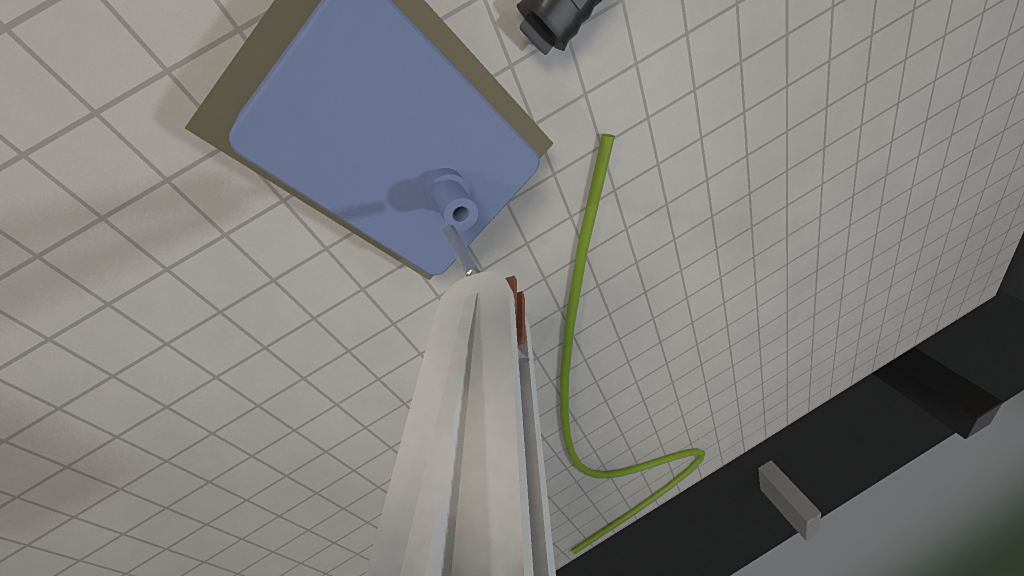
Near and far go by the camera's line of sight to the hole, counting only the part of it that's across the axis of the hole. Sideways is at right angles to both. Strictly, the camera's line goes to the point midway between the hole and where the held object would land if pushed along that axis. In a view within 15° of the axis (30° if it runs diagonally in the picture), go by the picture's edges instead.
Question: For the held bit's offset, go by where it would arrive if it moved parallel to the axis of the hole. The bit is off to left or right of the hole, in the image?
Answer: Left
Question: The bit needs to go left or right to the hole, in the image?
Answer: Right
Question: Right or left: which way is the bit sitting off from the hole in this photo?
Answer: left
